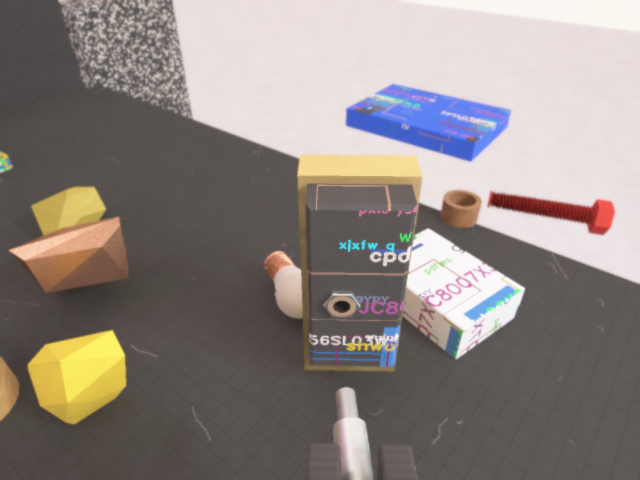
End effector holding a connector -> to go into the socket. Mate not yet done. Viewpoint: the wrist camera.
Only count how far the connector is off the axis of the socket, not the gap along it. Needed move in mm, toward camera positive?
-2.3 mm
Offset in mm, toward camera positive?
2.3 mm
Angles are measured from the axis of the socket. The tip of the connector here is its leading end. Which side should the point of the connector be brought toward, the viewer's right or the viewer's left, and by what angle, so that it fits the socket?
The viewer's right, 5°
